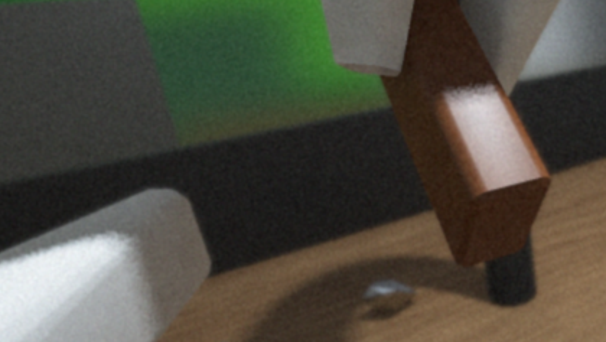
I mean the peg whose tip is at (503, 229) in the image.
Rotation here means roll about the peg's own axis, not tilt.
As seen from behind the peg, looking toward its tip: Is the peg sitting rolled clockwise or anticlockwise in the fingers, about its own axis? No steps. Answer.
Clockwise

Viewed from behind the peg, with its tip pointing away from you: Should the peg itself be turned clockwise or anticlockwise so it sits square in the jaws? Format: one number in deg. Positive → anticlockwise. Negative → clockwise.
31

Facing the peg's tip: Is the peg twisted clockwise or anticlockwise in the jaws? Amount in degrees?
Anticlockwise, 31°

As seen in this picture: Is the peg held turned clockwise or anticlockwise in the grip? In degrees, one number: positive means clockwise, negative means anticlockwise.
-31
